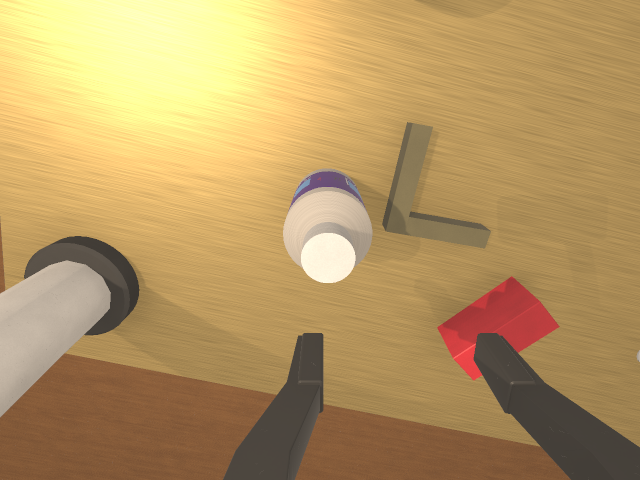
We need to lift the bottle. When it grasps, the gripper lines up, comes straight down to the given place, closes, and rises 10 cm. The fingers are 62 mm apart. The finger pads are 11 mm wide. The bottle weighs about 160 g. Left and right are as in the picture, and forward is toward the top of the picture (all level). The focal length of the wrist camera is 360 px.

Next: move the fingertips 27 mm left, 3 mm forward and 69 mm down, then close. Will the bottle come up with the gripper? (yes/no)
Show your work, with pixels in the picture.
Open fingertips: (278, 269) and (384, 269)
Their height above the table: 99 mm
Way in: clear.
The fingers overlap it by 23 mm from their tips.
They meet a corner or a slope.
That's too steep for friction to hold.
Answer: no
